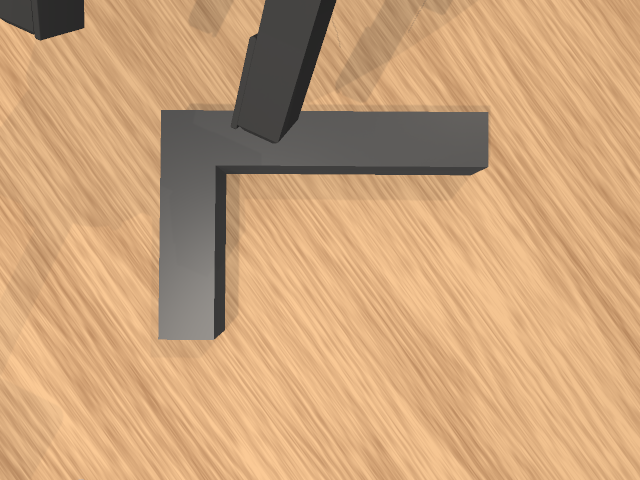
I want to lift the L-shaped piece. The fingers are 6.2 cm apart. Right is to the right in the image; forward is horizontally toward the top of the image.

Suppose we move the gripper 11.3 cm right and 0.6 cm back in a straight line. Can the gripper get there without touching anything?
Yes
